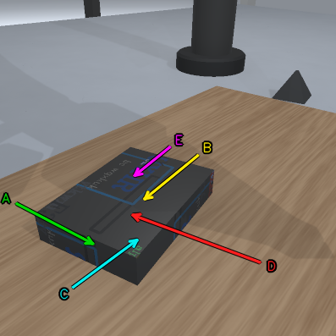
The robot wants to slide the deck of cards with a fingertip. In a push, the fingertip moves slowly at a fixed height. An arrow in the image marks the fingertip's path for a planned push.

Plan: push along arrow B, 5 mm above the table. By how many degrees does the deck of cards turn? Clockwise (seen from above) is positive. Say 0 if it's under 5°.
0

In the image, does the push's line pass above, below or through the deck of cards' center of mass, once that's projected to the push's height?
Through it

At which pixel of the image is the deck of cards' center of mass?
(133, 202)

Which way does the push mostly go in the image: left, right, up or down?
left

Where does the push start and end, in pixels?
From (197, 155) to (144, 198)
